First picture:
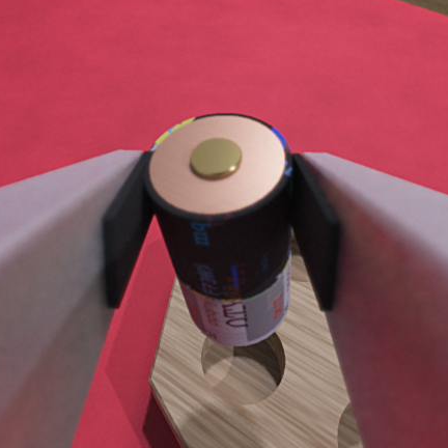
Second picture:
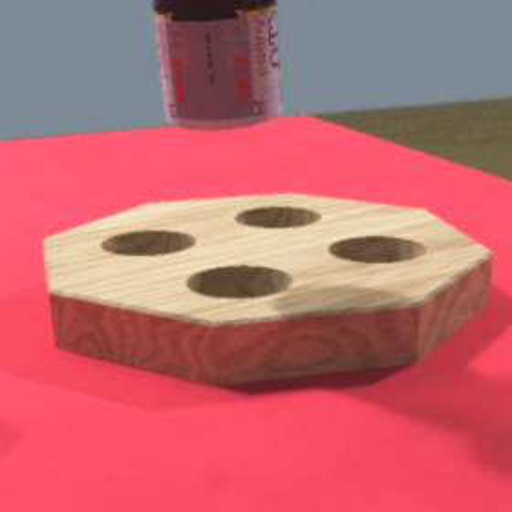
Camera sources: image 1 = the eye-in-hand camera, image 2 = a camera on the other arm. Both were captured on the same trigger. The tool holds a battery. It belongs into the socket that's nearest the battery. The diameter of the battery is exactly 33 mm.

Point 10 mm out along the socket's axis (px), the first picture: (244, 346)
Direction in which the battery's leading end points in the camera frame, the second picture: [0.06, 0.84, 0.55]
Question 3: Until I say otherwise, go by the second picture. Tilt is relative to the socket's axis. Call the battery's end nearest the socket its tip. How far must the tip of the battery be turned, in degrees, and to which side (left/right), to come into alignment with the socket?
3 degrees, left
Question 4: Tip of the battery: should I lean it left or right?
Left.
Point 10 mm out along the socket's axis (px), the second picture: (238, 249)
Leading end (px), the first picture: (238, 292)
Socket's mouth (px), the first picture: (243, 356)
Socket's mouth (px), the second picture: (239, 281)
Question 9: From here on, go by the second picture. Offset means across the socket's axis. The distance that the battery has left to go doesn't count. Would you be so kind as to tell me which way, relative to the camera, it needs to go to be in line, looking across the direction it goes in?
Away from the camera
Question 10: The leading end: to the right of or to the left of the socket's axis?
Left
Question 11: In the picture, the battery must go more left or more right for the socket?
More right
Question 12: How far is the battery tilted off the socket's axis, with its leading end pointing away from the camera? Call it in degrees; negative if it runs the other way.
6
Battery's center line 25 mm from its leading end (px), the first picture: (231, 249)
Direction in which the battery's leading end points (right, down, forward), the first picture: [0.10, 0.74, 0.67]
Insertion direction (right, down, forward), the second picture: [0.02, 0.89, 0.46]
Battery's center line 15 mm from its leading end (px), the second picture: (219, 59)
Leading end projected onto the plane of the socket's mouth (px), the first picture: (233, 353)
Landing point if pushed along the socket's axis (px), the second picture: (230, 284)
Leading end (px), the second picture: (224, 115)
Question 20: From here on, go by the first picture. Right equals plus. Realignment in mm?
3.9 mm
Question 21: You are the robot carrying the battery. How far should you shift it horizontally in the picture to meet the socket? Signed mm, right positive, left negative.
+3.9 mm
